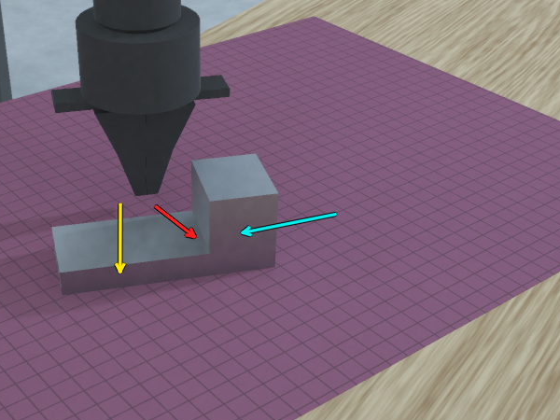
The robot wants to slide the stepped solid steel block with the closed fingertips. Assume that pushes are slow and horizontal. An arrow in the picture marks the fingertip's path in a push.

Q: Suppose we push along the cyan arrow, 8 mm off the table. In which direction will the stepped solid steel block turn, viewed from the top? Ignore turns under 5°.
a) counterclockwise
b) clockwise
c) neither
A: c
